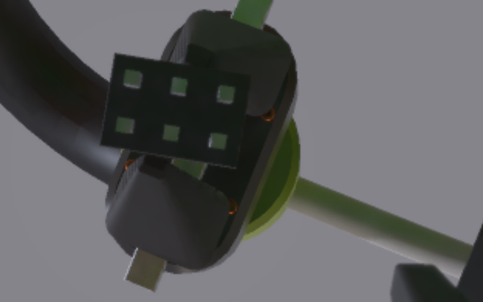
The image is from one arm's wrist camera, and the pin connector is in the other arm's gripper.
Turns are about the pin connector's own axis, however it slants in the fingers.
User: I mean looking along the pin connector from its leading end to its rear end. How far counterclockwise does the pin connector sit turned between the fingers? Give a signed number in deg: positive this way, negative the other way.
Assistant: 13
